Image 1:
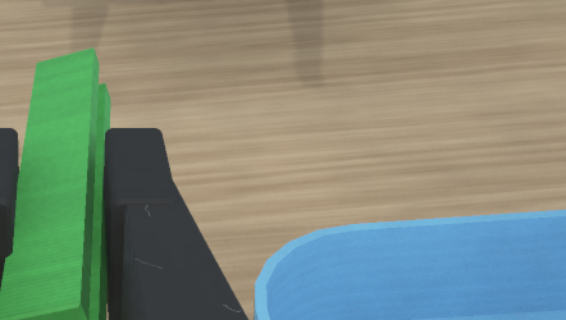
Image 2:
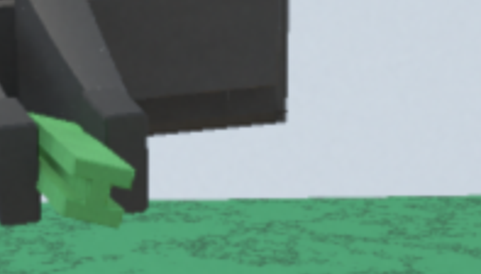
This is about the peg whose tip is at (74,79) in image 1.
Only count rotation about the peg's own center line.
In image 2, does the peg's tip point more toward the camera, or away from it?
toward

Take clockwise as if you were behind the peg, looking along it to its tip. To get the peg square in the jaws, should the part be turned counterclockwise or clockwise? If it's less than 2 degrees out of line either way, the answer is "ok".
clockwise

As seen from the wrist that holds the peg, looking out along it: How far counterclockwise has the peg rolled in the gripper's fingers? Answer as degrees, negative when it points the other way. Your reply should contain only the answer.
+18
